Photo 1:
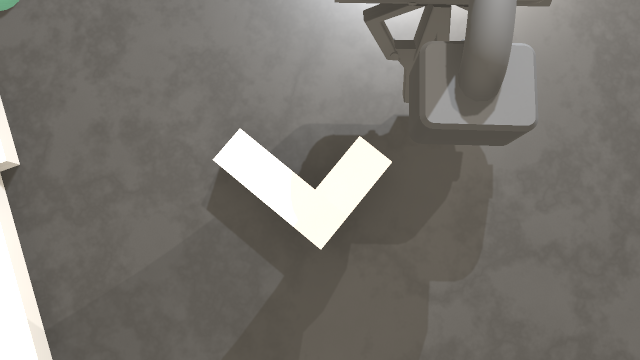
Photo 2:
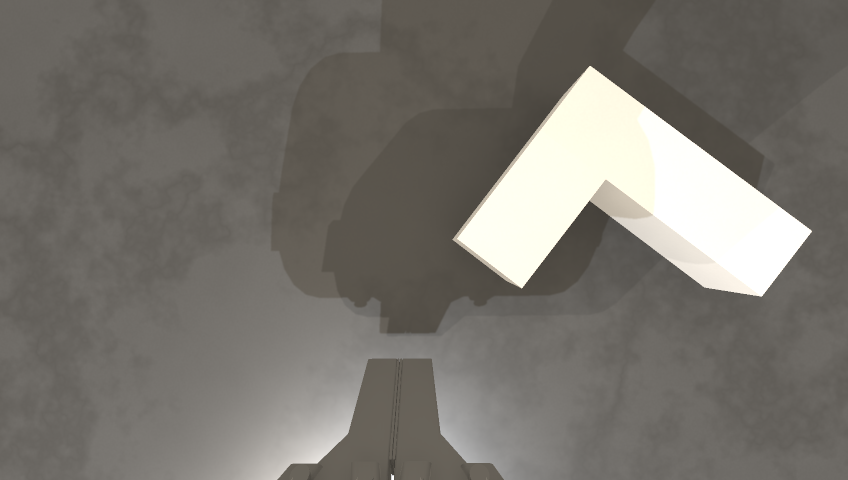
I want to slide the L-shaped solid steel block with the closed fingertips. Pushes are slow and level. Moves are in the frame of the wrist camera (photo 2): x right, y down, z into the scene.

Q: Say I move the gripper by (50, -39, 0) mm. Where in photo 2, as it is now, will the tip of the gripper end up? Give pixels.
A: (553, 247)

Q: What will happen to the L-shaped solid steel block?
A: It slides along with almost no turn.

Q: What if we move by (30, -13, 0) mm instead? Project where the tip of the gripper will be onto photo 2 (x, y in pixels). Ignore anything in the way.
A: (491, 327)

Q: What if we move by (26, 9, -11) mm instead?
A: (486, 412)

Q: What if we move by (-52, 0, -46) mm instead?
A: (110, 458)
